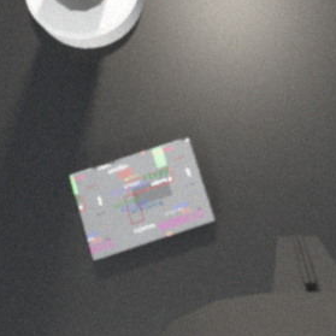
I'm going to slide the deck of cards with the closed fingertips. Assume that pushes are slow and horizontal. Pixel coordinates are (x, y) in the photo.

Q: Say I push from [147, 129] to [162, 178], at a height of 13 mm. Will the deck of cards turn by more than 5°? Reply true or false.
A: true
